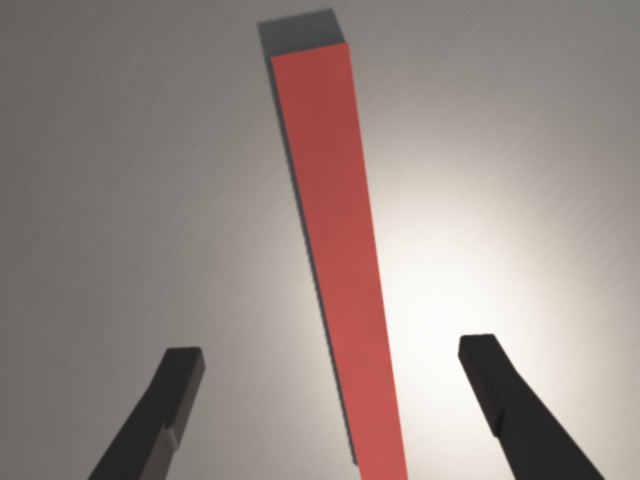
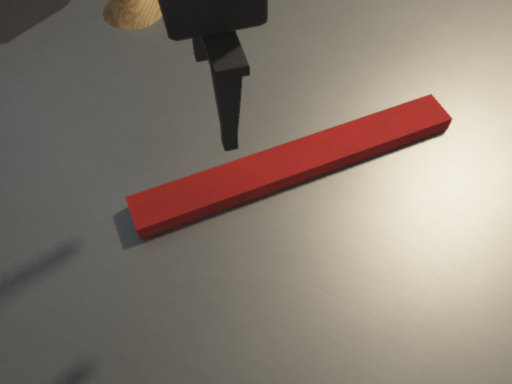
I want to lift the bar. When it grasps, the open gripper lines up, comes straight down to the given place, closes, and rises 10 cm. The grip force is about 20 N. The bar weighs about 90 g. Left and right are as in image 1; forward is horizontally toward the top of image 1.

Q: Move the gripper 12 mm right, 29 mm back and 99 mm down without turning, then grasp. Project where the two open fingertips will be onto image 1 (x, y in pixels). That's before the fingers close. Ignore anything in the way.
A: [282, 266] and [411, 260]

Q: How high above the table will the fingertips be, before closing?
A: 8 mm

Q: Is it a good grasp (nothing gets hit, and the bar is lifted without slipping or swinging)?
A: Yes

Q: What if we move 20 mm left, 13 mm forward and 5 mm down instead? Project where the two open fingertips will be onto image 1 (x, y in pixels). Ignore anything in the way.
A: [123, 303] and [379, 291]

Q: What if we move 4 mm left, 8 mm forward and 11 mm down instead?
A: [197, 305] and [435, 294]

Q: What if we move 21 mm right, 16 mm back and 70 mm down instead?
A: [299, 272] and [451, 265]

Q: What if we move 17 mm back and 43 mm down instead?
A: [238, 314] and [414, 306]

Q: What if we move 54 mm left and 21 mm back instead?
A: [16, 417] and [249, 407]

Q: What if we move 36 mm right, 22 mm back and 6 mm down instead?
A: [343, 402] and [566, 392]

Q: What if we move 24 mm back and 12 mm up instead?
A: [203, 464] and [458, 453]

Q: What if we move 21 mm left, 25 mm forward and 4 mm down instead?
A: [105, 265] and [377, 252]
